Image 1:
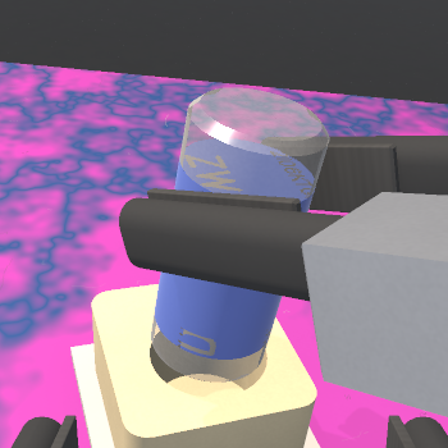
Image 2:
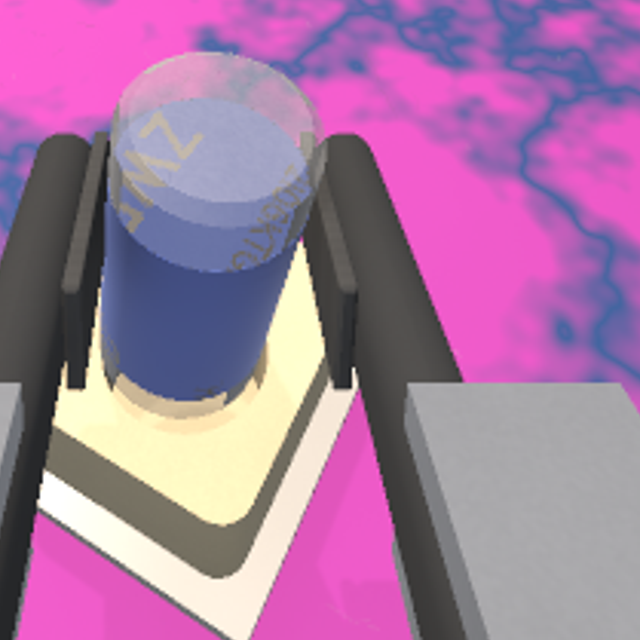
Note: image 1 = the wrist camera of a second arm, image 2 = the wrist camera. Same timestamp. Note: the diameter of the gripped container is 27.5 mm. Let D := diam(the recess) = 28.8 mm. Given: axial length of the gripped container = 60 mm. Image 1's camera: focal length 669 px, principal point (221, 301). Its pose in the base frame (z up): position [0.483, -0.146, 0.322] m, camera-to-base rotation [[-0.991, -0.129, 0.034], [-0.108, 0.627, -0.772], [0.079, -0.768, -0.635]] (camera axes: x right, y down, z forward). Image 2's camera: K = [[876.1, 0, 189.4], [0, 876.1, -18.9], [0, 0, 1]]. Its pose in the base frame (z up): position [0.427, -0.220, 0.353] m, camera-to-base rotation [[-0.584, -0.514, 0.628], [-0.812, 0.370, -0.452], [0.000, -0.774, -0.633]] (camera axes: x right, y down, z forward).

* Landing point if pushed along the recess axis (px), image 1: (205, 355)
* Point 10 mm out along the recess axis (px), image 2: (184, 317)
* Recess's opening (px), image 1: (208, 353)
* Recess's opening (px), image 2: (184, 348)
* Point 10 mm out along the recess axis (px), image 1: (211, 322)
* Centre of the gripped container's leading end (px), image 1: (206, 347)

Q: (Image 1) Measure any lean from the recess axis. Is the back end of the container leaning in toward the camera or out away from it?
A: away

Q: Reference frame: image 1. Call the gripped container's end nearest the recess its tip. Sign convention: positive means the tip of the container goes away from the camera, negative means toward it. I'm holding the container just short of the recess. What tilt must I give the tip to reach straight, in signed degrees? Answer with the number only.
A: 2
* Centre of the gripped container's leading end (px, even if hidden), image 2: (179, 340)
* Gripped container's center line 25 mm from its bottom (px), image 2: (193, 265)
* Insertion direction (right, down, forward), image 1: [-0.08, 0.77, 0.64]

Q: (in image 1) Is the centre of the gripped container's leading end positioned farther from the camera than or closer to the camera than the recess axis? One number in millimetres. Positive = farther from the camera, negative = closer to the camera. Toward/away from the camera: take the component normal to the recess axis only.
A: -0.8

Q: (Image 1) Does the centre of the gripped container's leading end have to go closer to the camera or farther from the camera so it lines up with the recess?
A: Farther
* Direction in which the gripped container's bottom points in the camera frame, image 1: [-0.19, 0.78, 0.60]
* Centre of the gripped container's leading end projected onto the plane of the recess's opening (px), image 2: (179, 348)

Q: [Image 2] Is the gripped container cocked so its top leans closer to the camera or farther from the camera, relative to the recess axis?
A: Closer

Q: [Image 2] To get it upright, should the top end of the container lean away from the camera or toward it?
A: away
